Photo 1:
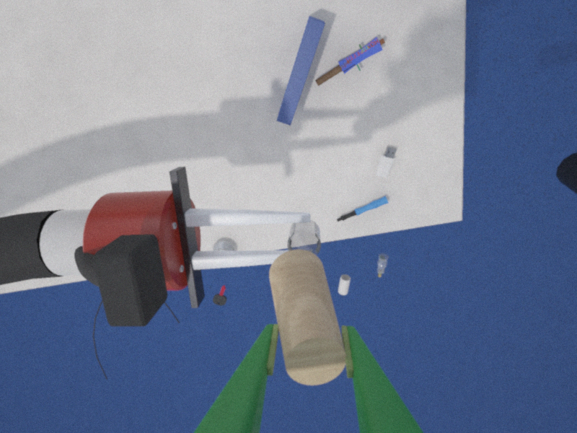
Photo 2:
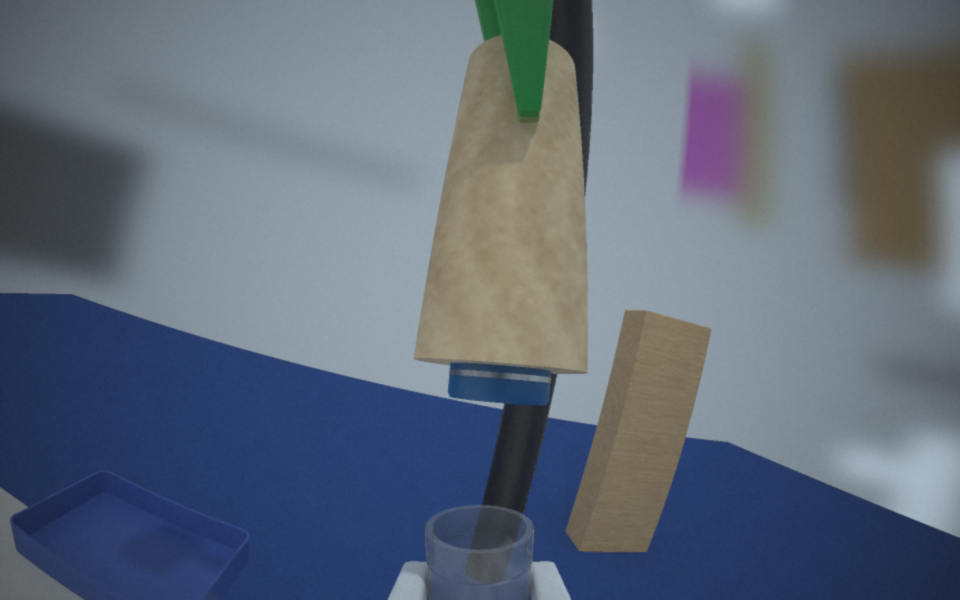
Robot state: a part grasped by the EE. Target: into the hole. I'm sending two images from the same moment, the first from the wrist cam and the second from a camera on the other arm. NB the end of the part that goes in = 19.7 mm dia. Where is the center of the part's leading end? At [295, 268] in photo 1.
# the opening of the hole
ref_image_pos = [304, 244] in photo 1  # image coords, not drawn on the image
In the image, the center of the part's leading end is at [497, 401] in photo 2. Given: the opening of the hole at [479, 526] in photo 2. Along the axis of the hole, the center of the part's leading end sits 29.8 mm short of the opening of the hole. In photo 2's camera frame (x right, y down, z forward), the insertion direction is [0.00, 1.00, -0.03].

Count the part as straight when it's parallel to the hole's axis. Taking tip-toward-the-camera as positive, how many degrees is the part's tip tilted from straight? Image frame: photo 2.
9 degrees

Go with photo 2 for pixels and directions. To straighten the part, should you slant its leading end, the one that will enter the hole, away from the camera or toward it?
away

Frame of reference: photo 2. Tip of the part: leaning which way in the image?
Left

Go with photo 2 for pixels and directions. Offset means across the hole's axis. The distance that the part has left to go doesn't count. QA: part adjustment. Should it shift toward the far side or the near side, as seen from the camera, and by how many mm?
Far side, 5.0 mm

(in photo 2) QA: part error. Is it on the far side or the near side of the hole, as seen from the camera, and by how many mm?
Near side, 5.0 mm
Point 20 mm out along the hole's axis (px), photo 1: [303, 256]
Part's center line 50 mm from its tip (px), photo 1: [306, 319]
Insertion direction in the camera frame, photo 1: [0.06, -0.31, 0.95]
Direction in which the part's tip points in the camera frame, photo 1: [-0.10, -0.38, 0.92]
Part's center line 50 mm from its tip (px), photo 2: [515, 166]
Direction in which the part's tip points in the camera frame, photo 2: [-0.09, 0.98, -0.18]
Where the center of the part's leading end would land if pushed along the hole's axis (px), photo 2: [496, 537]
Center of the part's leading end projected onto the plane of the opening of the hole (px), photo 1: [297, 249]
